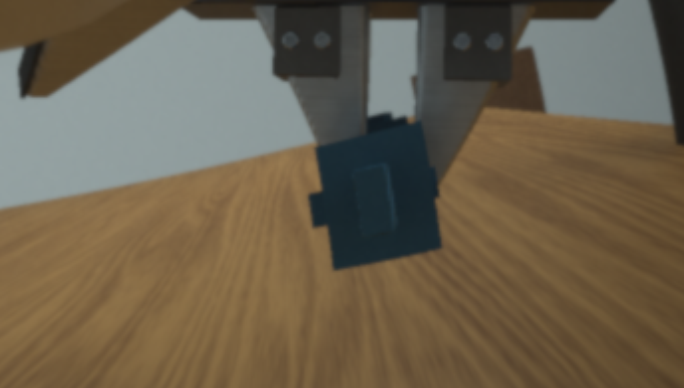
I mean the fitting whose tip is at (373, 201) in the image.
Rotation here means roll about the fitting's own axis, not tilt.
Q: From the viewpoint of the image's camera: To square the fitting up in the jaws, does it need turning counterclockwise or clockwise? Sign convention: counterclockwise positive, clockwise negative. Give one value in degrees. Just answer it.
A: -16
